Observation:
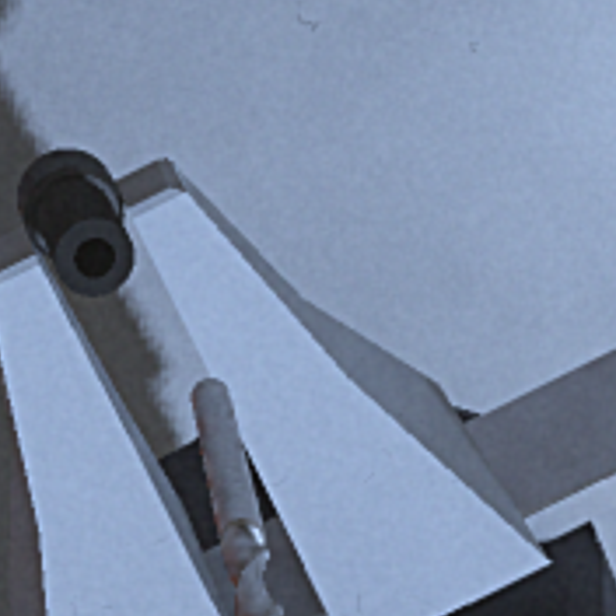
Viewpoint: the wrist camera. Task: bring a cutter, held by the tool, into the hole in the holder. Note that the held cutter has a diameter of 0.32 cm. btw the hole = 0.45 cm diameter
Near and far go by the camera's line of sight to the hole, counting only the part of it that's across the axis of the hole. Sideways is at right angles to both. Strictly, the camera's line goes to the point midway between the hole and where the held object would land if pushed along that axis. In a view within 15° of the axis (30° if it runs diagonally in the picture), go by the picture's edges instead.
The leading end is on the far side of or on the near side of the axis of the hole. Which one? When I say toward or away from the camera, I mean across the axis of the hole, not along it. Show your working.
Leading end at (210,395), hole at (94,258)
Gap along the axis ≈ 57.8 mm
Pushed straight in, it lands at (102,192)
Its miss has a component of 55.4 px to the near side
Scale that way ≈ 8.86 px/mm
Offset = 55.4 / 8.86 = 6.3 mm
Answer: Near side
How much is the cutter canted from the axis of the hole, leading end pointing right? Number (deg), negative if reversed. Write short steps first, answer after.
Leading end at (210,395)
30 mm back along its center line: (250,574)
If it were straight, that would be at (299,563)
The difference has a component of 48.3 px left
At about 14.95 px/mm, that's 48.3 / 14.95 = 3.2 mm
Its rear end leans asin(3.2 / 30) = 6° that way, so its leading end points right
Answer: 6
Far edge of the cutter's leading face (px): (218,411)
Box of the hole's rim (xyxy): [74, 237, 115, 278]
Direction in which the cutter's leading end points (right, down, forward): [-0.01, -0.18, 0.98]
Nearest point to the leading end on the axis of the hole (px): (199,481)
